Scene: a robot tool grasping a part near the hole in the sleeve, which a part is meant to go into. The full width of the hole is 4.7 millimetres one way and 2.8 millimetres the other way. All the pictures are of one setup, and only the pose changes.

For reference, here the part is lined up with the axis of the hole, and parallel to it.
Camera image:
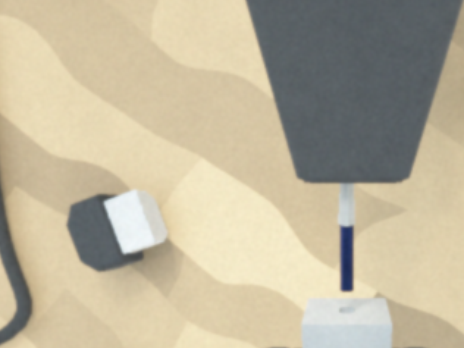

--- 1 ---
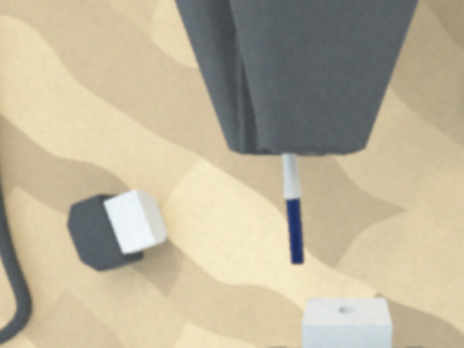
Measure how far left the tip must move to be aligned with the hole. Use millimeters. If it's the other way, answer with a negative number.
-9.0
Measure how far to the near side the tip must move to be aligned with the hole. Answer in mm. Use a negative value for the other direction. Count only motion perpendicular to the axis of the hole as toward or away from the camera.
3.7
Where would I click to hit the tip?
[297, 263]

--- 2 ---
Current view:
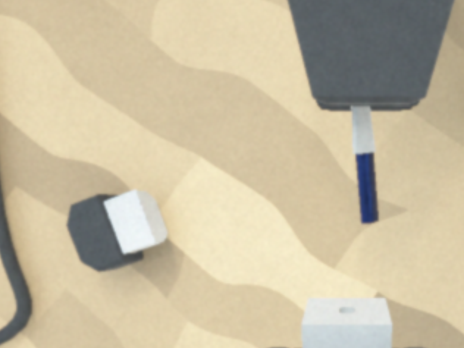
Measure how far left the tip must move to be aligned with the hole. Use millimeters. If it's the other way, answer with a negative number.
4.2
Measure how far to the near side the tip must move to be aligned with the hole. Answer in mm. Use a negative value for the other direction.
2.5
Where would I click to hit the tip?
[370, 222]

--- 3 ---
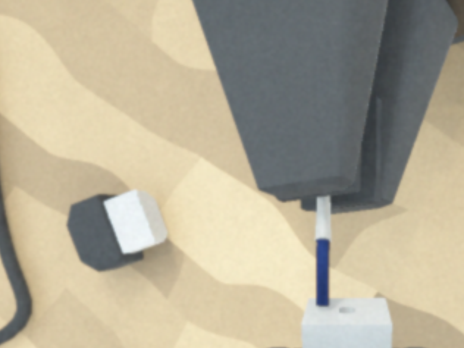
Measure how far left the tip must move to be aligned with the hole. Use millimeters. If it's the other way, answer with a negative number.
-4.5
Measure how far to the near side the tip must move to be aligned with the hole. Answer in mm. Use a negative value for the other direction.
0.0
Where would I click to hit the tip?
[322, 305]

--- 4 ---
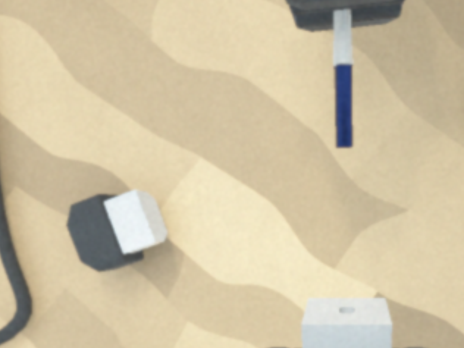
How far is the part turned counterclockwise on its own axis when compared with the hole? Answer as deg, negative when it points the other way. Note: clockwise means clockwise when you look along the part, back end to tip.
9
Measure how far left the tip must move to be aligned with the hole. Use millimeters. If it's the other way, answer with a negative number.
-0.4
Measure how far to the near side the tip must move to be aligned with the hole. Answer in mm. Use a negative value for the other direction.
-4.6
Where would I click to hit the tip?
[344, 147]

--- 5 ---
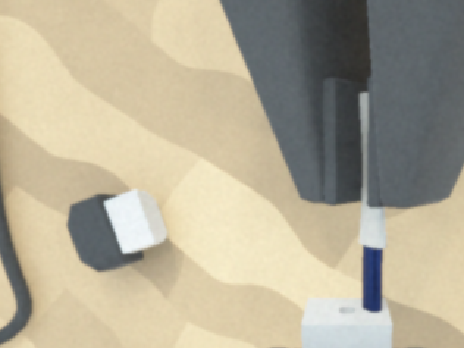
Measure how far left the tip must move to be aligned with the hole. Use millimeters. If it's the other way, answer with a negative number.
4.7
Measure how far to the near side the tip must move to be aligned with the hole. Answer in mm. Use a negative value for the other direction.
-0.2
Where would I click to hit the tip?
[372, 309]

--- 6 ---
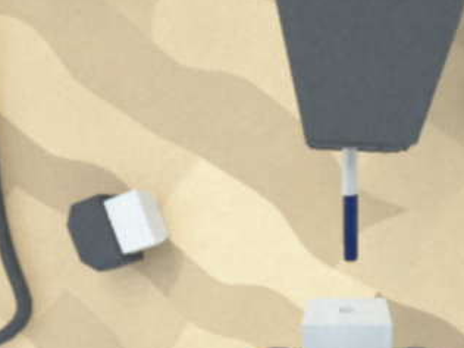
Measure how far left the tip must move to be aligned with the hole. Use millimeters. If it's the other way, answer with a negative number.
0.8
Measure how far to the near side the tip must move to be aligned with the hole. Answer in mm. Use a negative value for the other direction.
2.8
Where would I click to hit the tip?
[351, 259]

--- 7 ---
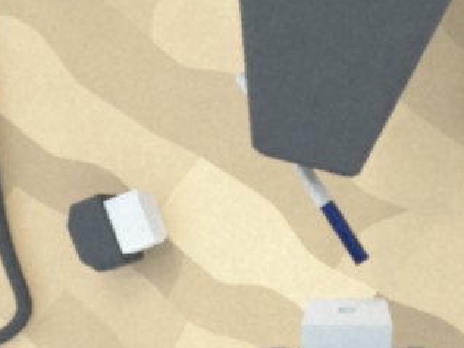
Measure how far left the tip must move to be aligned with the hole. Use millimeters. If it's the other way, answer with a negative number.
3.0
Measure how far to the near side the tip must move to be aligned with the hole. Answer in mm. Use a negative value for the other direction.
-0.9
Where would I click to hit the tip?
[363, 261]
